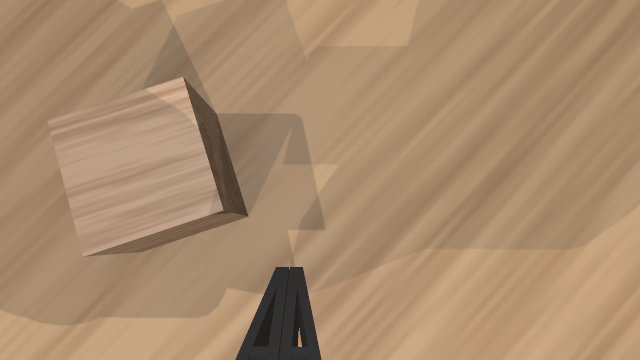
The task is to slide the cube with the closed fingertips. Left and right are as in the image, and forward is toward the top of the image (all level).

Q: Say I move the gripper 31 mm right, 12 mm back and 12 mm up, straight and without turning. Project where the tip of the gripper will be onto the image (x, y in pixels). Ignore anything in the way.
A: [415, 342]

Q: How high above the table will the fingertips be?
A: 18 mm

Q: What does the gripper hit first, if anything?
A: Nothing

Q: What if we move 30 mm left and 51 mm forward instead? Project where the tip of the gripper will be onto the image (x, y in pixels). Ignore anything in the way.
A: [186, 101]
